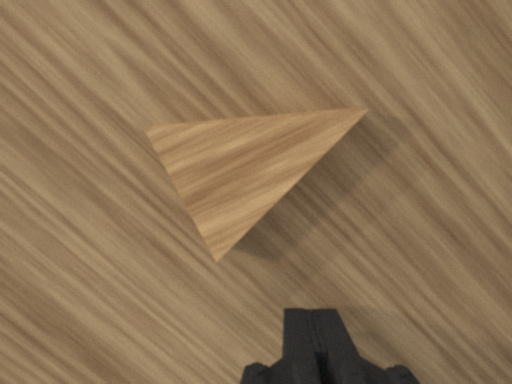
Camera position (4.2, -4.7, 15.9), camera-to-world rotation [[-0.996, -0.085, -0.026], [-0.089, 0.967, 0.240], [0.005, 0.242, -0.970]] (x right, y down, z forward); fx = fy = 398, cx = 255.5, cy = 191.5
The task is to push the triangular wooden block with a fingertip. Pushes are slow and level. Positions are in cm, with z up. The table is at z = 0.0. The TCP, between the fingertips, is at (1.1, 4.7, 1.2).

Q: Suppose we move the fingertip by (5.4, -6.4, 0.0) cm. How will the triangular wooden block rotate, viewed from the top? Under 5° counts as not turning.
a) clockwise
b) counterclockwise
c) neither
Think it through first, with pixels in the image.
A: The push goes from (309, 331) to (186, 169).
In the image, it goes mostly up.
The center of mass is at (242, 165).
The push's line passes left of the center of mass.
Pushing up, left of the center of mass, turns it clockwise.
Answer: a
